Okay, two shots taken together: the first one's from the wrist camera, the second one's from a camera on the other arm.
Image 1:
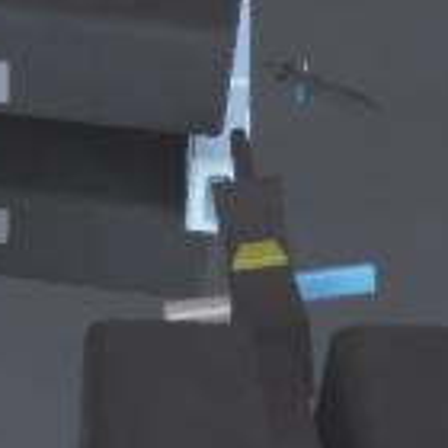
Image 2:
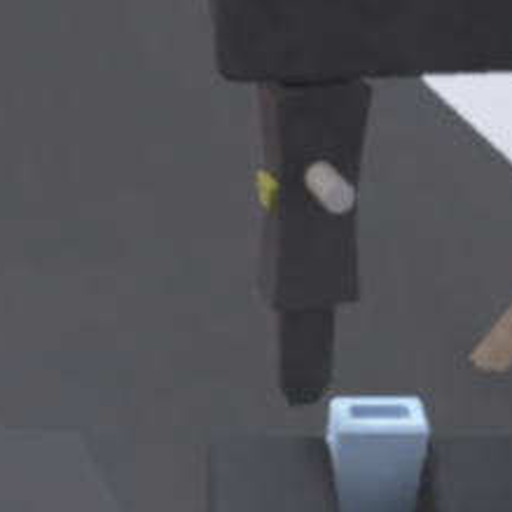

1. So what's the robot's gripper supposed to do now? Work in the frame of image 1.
Tilt the gripped fitting's back end 5.1° left, pivoting on its tip. Turn it 11.4° clockwise, as seen from its back end. Shift the gripped fitting 1.7 mm left and 6.1 mm away from the camera. Then push it straight in.
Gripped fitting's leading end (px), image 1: (238, 139)
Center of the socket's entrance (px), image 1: (216, 199)
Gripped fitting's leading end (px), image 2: (303, 402)
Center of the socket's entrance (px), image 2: (379, 411)
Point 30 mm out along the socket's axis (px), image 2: (432, 37)
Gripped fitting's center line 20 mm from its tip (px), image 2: (311, 164)
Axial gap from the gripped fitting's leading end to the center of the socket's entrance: 0.2 mm
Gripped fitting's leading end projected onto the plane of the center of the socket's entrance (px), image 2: (303, 404)
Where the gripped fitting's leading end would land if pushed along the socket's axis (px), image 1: (238, 138)
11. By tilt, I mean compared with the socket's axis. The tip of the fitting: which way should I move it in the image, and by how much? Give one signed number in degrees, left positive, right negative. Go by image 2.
2.9°
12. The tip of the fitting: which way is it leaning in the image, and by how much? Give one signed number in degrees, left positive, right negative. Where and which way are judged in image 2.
-2.9°
